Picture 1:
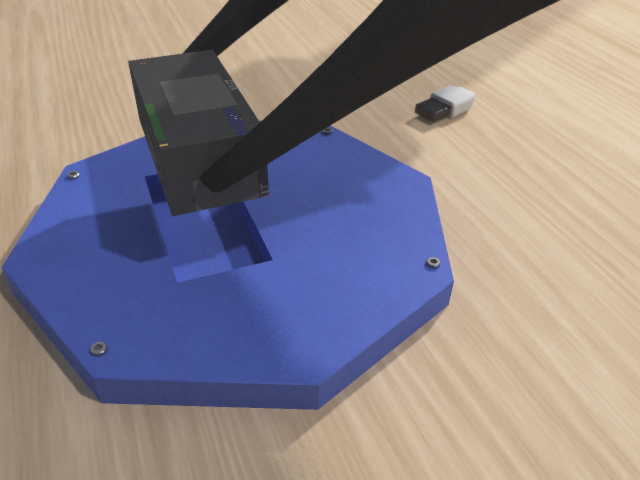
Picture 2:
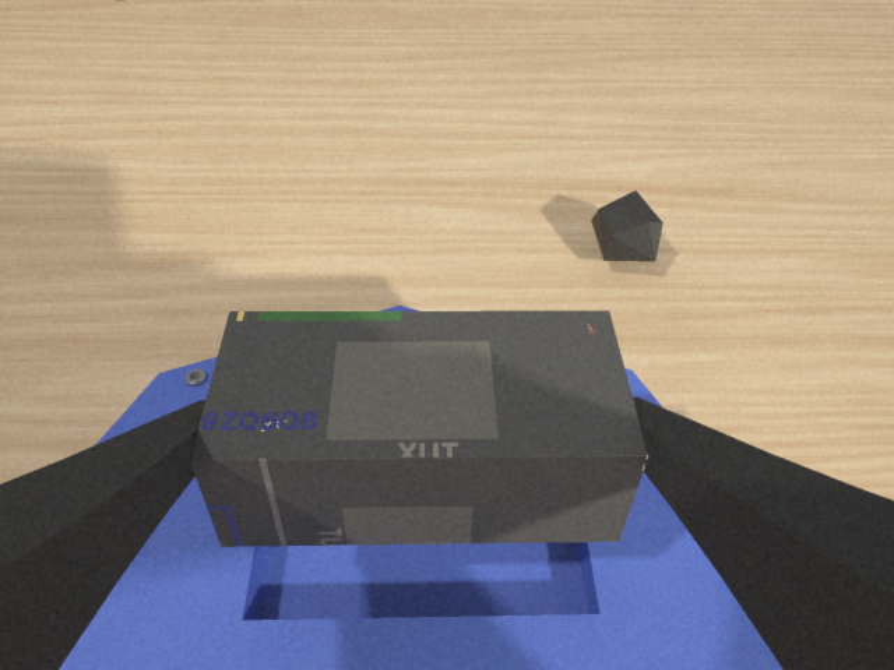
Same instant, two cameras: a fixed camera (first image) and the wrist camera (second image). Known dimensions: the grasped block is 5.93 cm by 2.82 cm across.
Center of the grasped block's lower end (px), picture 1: [198, 154]
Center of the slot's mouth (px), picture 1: [203, 214]
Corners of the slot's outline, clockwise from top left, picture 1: [144, 176], [223, 162], [273, 260], [177, 282]
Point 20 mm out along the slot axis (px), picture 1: [197, 165]
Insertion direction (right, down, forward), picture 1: [-0.02, 0.77, 0.63]
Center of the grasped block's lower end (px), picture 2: [421, 466]
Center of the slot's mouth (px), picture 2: [422, 538]
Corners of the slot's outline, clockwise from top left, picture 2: [267, 471], [574, 468], [600, 614], [242, 620]
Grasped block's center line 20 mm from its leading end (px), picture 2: [421, 384]
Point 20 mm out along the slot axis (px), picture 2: [421, 476]
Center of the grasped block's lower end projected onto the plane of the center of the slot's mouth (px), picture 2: [422, 541]
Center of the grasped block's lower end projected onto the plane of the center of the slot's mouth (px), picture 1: [205, 214]
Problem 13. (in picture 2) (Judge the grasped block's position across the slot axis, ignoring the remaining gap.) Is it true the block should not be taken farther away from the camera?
No
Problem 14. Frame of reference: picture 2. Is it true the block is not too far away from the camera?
Yes
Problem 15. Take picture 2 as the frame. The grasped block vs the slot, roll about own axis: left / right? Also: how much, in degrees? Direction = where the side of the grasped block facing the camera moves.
0 deg
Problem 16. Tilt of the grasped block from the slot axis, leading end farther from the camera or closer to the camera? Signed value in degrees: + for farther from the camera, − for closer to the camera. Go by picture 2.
-1
